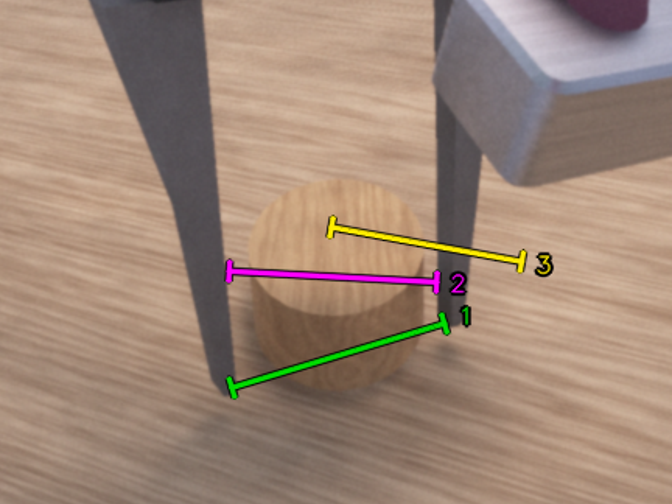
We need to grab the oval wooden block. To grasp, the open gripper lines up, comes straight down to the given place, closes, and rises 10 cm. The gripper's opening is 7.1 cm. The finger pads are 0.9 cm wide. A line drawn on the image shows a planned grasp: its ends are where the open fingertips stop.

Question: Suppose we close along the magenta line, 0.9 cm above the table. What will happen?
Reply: It's held firmly, and lifts cleanly.
